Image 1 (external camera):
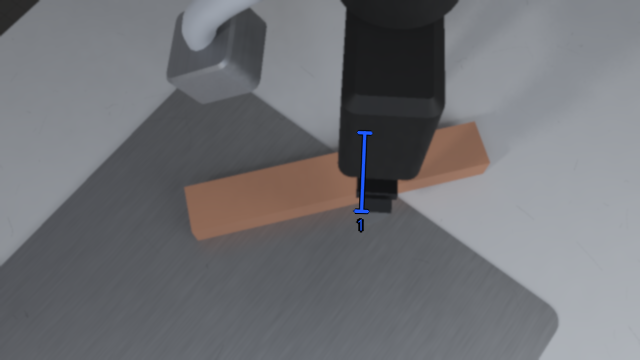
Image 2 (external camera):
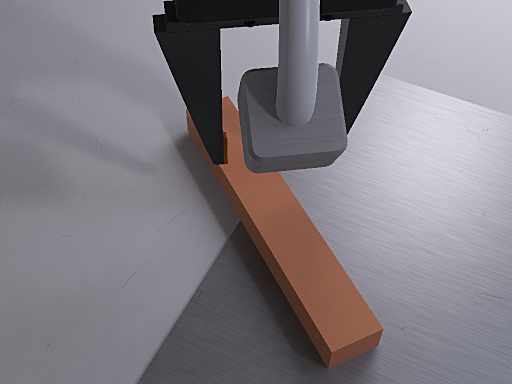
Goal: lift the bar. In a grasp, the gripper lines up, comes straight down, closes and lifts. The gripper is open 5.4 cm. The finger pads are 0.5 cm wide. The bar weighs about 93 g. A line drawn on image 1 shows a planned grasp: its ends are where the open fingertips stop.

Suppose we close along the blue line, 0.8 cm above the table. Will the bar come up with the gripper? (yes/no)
yes
